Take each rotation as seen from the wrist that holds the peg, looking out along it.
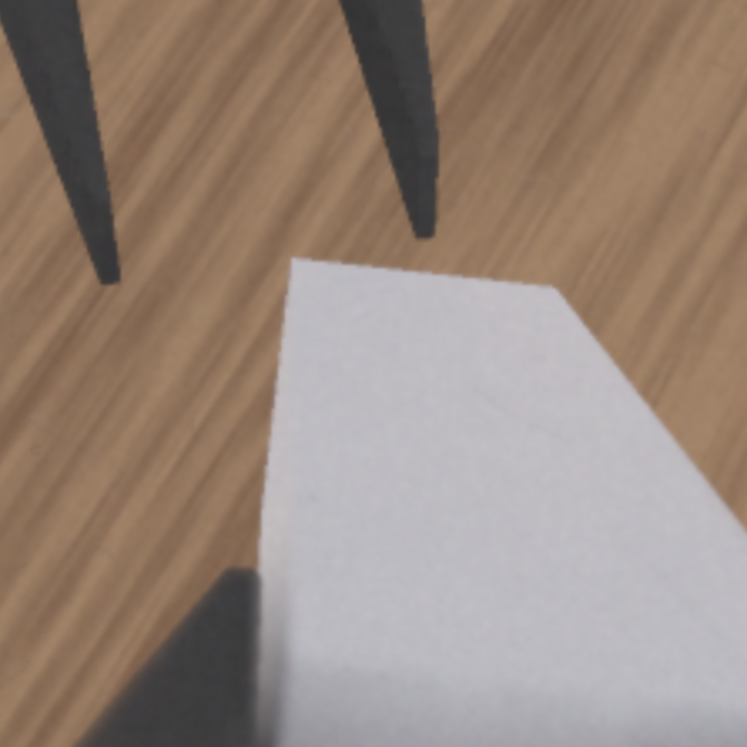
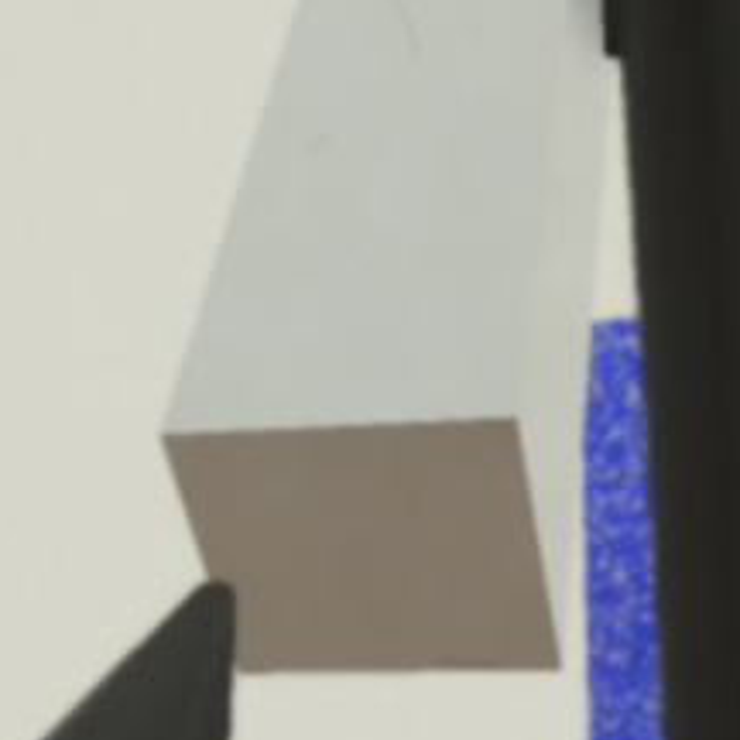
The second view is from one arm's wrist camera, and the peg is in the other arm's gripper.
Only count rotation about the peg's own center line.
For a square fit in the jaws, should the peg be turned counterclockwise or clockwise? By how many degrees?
Counterclockwise, 4°

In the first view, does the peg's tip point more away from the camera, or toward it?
Away

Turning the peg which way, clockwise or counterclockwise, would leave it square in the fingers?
Counterclockwise
